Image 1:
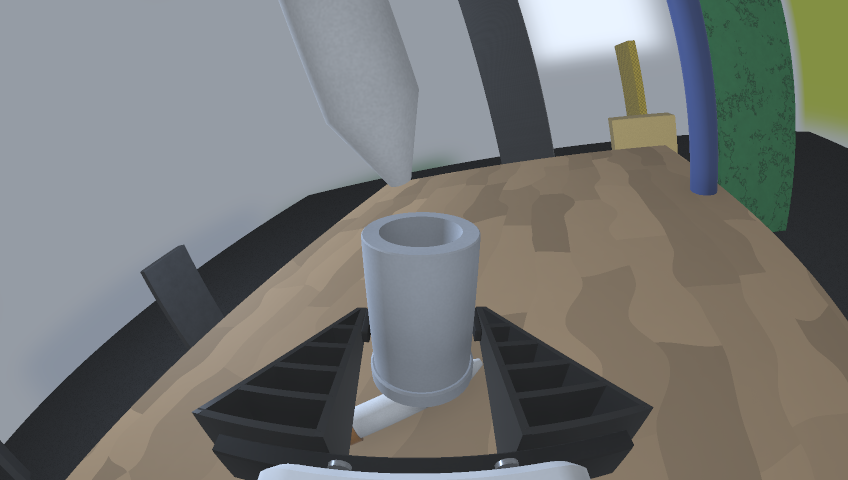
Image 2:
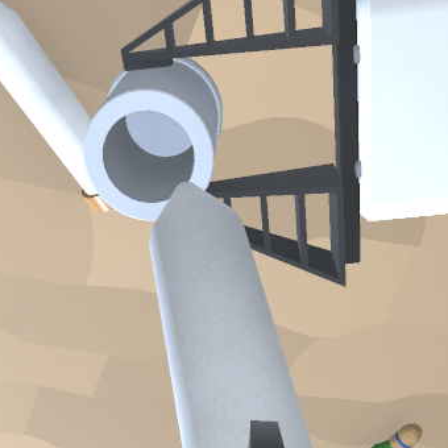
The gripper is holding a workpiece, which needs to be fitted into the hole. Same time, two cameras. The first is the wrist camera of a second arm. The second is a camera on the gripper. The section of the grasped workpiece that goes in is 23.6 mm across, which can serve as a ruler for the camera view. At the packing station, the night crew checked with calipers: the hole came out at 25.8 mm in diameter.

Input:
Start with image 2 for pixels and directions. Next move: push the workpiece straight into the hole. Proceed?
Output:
Not yet. Tilt the workpiece's tail end 15° left and 13° closer to the camera, pivoting on its tip. Shift the workpiece 12.0 mm left. Then guide it straight in.
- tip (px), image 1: [400, 181]
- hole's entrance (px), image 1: [420, 230]
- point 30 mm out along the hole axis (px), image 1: [420, 131]
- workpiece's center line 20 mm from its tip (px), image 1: [373, 109]
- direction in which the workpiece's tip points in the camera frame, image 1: [0.30, 0.81, 0.51]
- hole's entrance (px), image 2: [148, 158]
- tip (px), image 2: [186, 191]
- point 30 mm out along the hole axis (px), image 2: [136, 190]
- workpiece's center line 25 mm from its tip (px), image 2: [199, 249]
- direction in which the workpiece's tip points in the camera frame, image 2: [-0.17, -0.72, 0.67]
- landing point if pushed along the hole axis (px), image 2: [189, 172]
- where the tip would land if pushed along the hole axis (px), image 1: [402, 244]
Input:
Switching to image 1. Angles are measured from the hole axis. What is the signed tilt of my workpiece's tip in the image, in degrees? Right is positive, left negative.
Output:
17°
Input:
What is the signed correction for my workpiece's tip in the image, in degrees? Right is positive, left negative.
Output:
-17°
